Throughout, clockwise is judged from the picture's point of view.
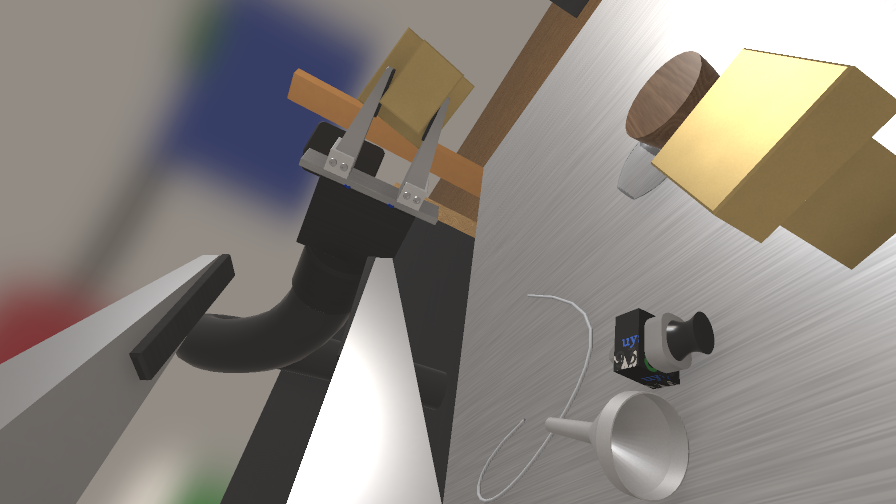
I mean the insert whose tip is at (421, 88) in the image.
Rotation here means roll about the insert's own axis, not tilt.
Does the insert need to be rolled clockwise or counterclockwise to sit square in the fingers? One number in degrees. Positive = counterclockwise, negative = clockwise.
13
